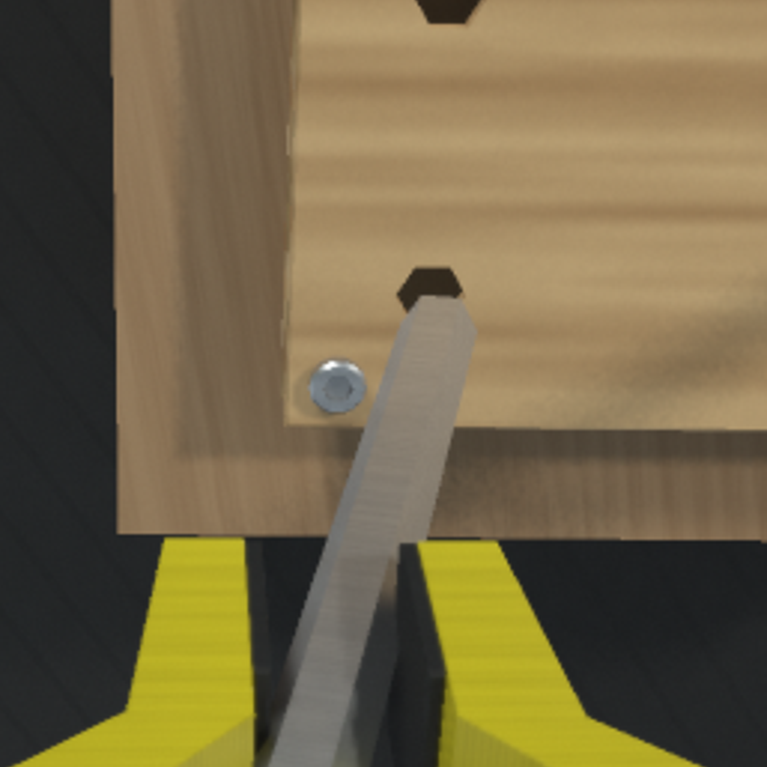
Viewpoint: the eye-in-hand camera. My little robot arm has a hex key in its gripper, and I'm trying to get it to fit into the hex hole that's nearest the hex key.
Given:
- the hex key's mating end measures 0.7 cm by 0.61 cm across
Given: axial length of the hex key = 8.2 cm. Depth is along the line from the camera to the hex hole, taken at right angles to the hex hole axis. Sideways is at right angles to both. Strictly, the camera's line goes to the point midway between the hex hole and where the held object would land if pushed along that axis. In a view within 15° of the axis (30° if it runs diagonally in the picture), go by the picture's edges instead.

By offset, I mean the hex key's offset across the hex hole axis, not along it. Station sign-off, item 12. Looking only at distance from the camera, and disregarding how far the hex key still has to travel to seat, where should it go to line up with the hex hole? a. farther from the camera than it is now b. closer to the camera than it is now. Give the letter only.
a

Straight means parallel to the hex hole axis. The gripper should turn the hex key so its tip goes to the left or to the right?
So the tip goes to the left.

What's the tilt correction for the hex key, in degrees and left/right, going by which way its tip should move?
13° left

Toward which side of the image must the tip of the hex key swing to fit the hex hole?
Left
